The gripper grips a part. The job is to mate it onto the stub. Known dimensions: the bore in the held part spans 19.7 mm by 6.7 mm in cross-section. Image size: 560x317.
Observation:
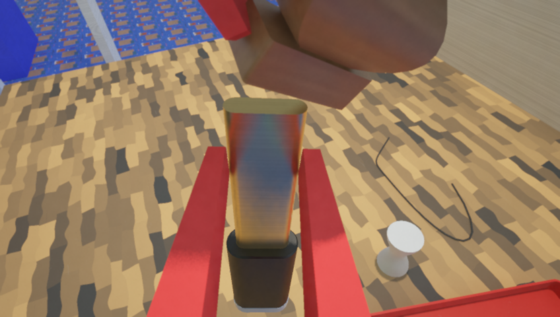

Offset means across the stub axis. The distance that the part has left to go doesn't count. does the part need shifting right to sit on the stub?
no

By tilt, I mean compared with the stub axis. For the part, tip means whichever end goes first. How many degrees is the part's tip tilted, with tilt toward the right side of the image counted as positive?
-31°

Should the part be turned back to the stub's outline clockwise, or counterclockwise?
clockwise

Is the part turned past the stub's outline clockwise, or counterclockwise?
counterclockwise
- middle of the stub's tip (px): (265, 105)
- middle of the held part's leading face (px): (288, 76)
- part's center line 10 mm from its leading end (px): (319, 36)
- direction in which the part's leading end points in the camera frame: [-0.55, 0.57, 0.61]
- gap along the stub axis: 7.8 mm
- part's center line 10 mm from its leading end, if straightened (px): (292, 27)
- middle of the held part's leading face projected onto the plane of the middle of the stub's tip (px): (286, 108)
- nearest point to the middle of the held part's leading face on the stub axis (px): (266, 74)
